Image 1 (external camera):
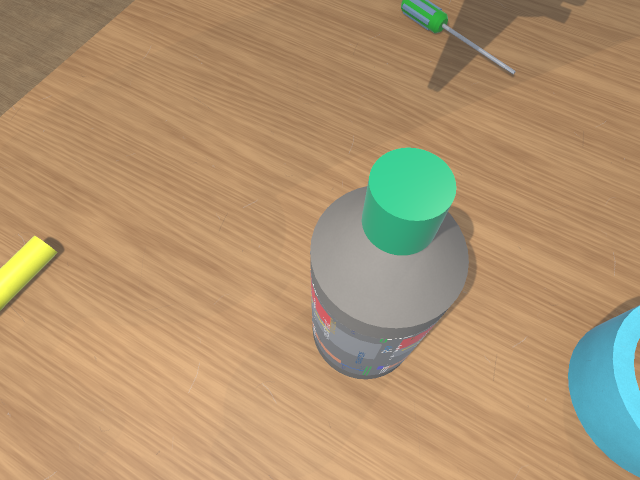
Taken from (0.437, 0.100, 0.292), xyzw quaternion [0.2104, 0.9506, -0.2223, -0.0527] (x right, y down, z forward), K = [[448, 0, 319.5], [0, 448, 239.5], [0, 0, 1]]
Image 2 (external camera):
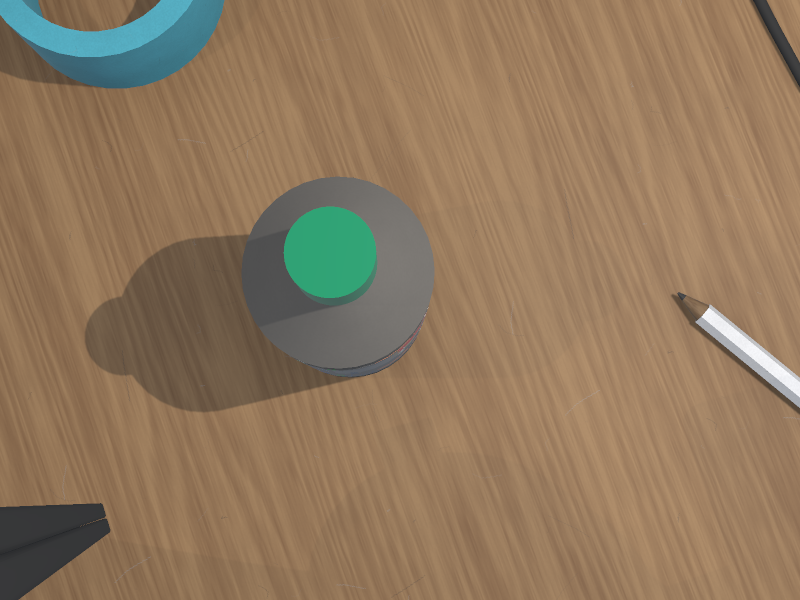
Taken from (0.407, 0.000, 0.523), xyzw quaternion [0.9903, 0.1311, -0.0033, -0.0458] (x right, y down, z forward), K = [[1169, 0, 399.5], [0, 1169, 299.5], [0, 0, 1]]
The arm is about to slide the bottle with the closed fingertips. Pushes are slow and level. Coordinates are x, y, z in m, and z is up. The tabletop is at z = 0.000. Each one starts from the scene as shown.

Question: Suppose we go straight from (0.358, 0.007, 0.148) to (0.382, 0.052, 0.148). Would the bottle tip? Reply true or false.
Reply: true

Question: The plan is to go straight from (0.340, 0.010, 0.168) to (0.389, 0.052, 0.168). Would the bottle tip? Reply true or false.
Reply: true
